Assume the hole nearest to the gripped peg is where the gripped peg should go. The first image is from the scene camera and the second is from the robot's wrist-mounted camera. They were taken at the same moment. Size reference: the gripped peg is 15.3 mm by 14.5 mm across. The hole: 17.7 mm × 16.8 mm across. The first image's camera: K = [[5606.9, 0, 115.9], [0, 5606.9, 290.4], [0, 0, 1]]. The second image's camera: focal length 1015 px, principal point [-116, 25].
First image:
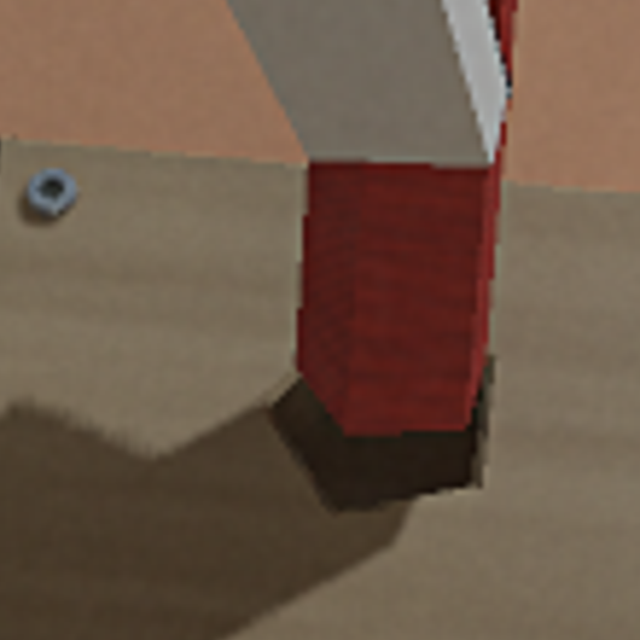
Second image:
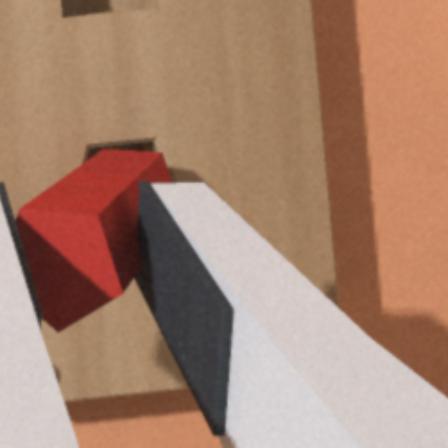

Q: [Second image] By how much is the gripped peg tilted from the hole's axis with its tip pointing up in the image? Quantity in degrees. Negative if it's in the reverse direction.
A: 1
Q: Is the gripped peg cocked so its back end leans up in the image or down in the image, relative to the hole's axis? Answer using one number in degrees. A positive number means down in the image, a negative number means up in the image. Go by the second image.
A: 1
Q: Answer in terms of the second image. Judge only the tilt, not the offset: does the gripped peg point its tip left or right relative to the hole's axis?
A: right
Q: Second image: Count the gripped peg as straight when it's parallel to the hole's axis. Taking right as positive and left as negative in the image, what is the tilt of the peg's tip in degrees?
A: 26°
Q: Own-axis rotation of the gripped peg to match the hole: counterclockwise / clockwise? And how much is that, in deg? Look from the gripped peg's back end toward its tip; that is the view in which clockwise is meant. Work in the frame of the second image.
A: counterclockwise, 5°
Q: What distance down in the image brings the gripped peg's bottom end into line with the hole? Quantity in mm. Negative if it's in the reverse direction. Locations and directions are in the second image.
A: 0.7
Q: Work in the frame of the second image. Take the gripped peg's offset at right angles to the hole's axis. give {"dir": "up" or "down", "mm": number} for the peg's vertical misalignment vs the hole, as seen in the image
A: {"dir": "up", "mm": 0.7}
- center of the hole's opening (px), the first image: [384, 412]
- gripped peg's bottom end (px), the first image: [394, 382]
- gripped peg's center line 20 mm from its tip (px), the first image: [410, 172]
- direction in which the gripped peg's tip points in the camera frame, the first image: [-0.03, 0.81, 0.58]
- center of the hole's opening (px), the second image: [127, 190]
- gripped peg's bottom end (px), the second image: [132, 190]
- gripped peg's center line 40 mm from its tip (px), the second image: [74, 249]
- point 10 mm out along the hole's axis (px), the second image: [144, 201]
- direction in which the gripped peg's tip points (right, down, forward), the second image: [0.41, -0.04, 0.91]
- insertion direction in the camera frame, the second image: [-0.03, -0.01, 1.00]
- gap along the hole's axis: 4.7 mm
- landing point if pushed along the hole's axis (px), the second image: [125, 185]
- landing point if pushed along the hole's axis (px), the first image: [394, 410]
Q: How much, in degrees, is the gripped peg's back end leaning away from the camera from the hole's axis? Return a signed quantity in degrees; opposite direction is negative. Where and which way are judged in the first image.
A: 25
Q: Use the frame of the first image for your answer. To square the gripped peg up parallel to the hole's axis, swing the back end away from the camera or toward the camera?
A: toward
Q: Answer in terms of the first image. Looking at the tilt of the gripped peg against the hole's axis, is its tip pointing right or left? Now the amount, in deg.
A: left, 4°
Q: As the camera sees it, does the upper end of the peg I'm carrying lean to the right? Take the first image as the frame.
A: Yes
